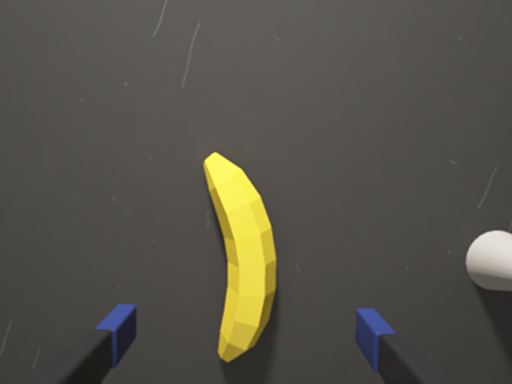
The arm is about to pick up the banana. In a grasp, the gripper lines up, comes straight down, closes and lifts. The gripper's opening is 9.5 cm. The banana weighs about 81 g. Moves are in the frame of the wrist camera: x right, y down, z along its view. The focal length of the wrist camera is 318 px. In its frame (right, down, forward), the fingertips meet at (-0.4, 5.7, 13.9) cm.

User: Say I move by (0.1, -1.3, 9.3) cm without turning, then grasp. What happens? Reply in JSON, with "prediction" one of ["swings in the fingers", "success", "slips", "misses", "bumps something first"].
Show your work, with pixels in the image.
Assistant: Open fingertips: (185, 251) and (316, 254)
Their height above the table: 0.7 cm
Way in: clear.
The fingers overlap it by 2.3 cm from their tips.
Width at the pads: 3.5 cm
Once gripped, the pads press on it about 5° from head-on.
Weight: about 81 g
Center of mass: (243, 260), 0.6 cm horizontally from the middle of where it's gripped
The pads can hold that.
Answer: {"prediction": "success"}

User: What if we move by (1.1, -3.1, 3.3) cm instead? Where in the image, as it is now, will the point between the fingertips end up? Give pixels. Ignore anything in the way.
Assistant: (268, 240)

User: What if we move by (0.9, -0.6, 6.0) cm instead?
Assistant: (264, 273)

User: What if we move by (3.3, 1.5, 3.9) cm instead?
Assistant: (308, 320)

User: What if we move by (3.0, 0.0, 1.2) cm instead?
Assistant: (310, 312)

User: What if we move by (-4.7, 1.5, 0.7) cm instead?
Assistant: (144, 349)

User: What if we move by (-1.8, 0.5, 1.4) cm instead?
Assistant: (209, 322)

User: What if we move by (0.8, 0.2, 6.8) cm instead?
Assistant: (262, 282)

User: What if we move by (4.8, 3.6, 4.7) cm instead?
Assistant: (331, 351)
